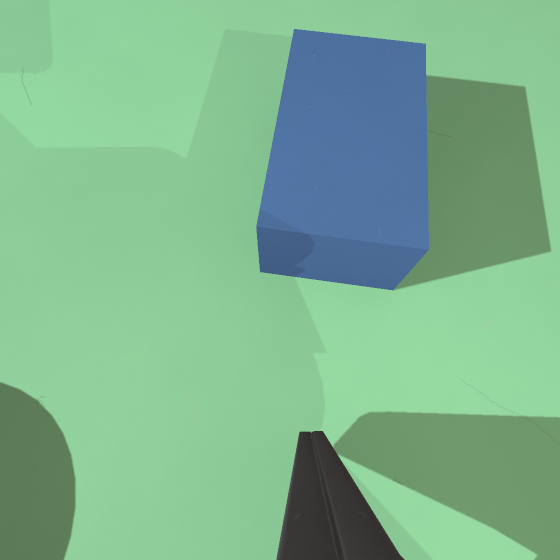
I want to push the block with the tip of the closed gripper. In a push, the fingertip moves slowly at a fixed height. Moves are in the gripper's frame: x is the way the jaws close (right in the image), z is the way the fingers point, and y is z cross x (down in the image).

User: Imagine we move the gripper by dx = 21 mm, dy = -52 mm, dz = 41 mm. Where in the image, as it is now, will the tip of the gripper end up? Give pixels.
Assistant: (360, 226)

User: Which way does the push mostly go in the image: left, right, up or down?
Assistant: up

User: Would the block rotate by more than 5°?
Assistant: Yes

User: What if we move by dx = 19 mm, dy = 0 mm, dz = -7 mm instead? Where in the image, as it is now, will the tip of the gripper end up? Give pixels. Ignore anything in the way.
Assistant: (388, 461)
